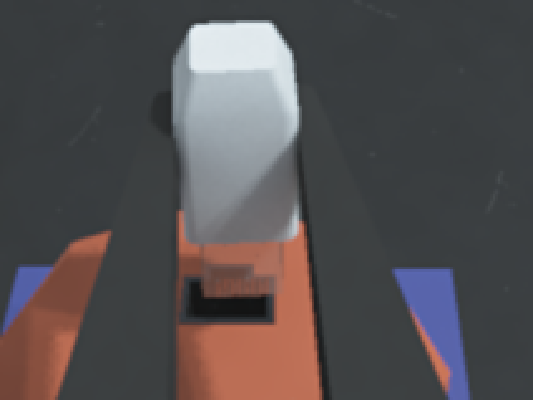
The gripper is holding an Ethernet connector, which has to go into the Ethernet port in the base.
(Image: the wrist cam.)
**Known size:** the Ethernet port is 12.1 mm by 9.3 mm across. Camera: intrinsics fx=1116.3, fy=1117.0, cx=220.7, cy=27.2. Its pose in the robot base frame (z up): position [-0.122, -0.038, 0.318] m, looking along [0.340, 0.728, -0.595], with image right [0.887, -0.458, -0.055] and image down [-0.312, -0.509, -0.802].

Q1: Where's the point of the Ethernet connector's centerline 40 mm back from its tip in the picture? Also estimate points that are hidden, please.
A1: [233, 68]
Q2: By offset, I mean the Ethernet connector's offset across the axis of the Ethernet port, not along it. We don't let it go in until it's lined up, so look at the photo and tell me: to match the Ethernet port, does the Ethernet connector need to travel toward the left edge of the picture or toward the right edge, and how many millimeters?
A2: Toward the left edge, 2.4 mm
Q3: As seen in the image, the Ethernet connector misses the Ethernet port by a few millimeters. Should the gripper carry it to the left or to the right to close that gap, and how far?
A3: To the left, 2.4 mm
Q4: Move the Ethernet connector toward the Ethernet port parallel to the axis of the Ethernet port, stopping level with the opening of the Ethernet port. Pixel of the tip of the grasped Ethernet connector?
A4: [243, 298]
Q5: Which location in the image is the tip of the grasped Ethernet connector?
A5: [242, 279]
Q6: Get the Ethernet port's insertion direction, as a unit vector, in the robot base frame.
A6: [0.00, 0.00, -1.00]
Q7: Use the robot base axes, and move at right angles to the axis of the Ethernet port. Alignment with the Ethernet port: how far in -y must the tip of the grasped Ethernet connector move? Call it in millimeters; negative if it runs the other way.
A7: -1.0
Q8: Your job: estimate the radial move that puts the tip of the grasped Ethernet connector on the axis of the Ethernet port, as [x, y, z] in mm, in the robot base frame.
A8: [-2.2, 1.0, 0.0]
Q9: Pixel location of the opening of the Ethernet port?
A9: [227, 299]
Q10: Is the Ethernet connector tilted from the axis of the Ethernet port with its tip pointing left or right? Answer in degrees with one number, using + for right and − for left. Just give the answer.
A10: -1
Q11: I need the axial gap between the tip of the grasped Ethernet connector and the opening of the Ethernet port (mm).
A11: 4.2 mm
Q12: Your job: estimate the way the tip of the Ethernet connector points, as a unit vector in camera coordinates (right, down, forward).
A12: [0.04, 0.80, 0.60]
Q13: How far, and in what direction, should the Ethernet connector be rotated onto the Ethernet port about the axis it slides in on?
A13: 4 degrees clockwise
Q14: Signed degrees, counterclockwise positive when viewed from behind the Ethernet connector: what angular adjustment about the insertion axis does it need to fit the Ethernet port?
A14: -4
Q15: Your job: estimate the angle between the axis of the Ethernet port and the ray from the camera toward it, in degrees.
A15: 40°
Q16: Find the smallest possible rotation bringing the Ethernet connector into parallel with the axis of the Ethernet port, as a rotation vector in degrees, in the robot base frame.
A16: [-1, 0, 0]
